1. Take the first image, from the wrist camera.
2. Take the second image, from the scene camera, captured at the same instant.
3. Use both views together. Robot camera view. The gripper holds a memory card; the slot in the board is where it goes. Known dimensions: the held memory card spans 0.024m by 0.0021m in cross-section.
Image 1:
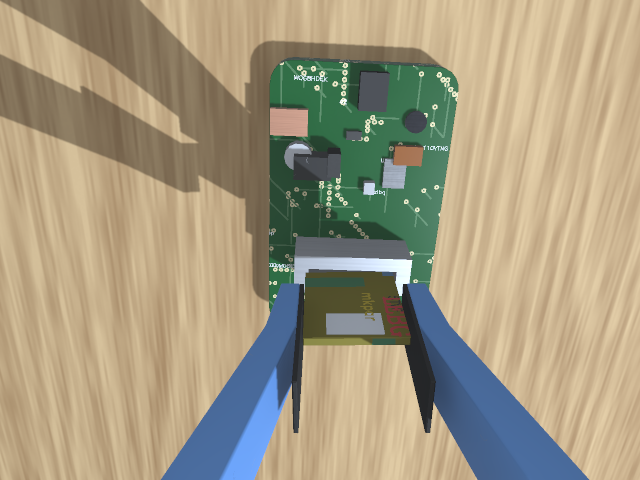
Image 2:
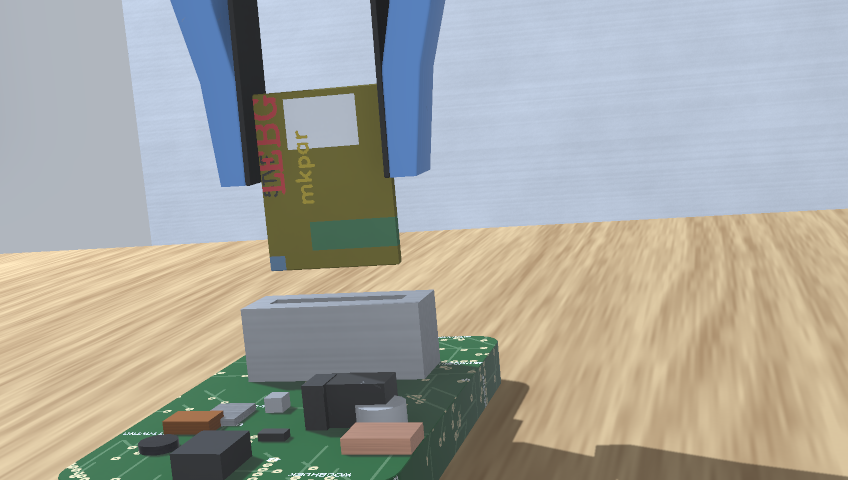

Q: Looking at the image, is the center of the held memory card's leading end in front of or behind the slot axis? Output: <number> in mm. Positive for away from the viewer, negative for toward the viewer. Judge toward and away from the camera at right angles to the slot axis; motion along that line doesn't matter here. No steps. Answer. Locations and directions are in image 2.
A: -4.1
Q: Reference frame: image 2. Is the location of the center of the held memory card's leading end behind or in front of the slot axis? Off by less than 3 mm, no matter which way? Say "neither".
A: In front
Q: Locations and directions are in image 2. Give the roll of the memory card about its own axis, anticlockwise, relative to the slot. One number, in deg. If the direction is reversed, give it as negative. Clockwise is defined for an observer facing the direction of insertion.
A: 3
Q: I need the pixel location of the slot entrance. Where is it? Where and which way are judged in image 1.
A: (352, 276)
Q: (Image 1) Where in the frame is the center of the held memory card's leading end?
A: (348, 275)
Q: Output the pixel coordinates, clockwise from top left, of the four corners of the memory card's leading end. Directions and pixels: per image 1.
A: (305, 272), (392, 271), (391, 278), (305, 278)
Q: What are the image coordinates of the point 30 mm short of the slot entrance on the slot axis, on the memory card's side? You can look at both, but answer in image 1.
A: (360, 334)
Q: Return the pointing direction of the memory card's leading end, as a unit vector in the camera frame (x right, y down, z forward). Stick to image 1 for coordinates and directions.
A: [-0.02, -0.43, 0.90]
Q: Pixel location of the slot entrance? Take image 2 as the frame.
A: (337, 299)
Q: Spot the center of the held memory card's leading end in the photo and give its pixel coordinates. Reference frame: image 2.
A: (336, 267)
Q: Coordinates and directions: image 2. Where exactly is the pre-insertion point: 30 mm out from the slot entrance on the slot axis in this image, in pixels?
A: (321, 137)
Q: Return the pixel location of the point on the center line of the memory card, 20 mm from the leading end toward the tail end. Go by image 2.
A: (324, 156)
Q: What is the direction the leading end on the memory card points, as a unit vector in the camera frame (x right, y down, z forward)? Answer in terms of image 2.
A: [0.09, 0.99, 0.14]
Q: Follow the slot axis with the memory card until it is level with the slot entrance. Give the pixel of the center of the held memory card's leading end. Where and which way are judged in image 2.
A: (339, 303)
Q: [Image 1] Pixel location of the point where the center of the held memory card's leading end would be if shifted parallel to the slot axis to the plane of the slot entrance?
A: (347, 264)
